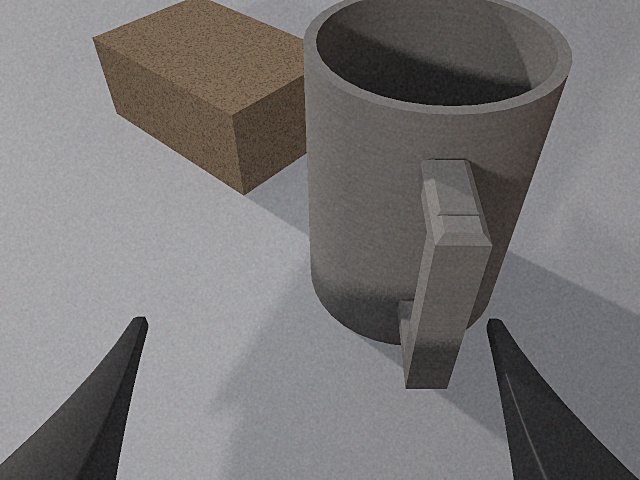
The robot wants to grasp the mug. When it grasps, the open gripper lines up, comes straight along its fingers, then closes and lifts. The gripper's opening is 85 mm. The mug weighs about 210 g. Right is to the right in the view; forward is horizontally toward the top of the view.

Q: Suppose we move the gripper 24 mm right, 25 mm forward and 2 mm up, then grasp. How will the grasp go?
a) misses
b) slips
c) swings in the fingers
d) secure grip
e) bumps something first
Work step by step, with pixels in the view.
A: Open fingertips: (251, 240) and (557, 241)
Their height above the table: 55 mm
Way in: clear.
The fingers overlap it by 26 mm from their tips.
Width at the pads: 12 mm
Once gripped, the pads press on it head-on.
Weight: about 210 g
Center of mass: (414, 202)
The pads can hold that.
Answer: d

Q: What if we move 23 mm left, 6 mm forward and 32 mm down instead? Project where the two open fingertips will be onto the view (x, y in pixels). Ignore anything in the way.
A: (99, 366) and (381, 367)

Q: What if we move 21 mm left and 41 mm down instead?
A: (109, 399) and (388, 402)

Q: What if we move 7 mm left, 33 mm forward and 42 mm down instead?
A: (174, 312) and (420, 313)

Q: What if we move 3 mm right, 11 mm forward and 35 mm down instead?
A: (189, 356) and (464, 358)

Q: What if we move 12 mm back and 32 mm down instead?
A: (165, 422) and (471, 424)

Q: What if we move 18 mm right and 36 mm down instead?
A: (236, 390) and (524, 392)

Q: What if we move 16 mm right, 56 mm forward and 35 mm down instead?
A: (246, 250) and (478, 250)

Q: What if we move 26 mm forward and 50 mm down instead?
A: (197, 342) and (441, 343)
